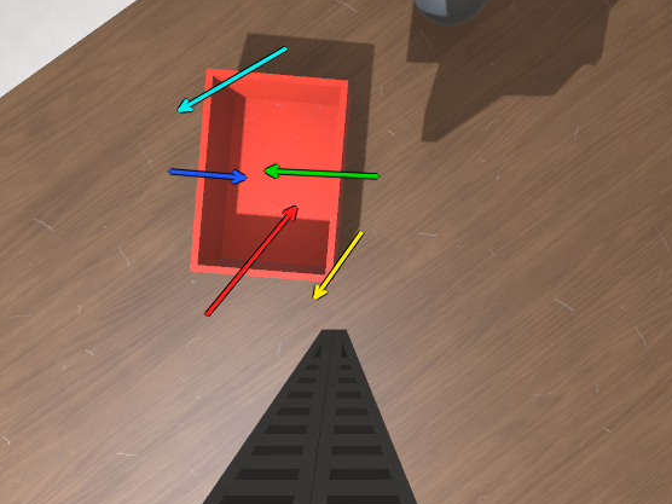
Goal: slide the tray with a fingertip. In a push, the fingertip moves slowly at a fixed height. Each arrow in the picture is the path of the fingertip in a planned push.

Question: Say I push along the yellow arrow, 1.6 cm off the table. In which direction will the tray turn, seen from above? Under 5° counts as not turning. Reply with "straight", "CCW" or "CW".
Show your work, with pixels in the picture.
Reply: The push goes from (361, 232) to (315, 297).
In the picture, it goes mostly down.
The center of mass is at (279, 180).
The push's line passes right of the center of mass.
Pushing down, right of the center of mass, turns it clockwise.
Answer: CW
